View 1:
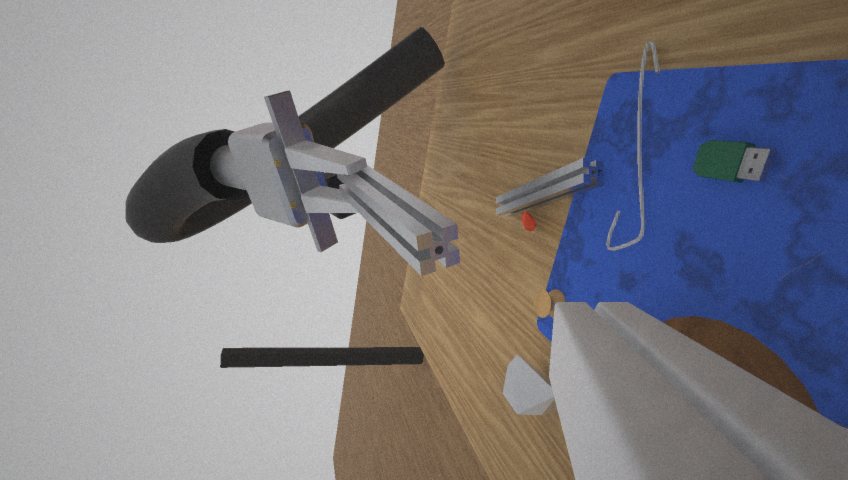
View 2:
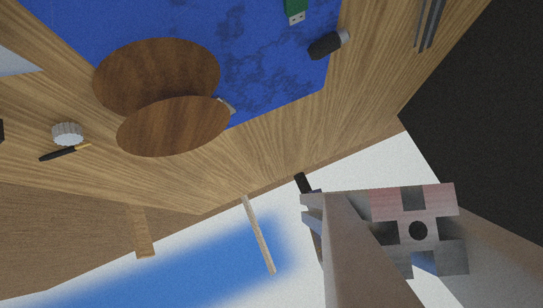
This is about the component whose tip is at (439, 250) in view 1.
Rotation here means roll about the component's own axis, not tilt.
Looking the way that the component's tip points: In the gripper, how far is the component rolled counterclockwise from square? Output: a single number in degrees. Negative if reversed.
4
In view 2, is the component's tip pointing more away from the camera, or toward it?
away
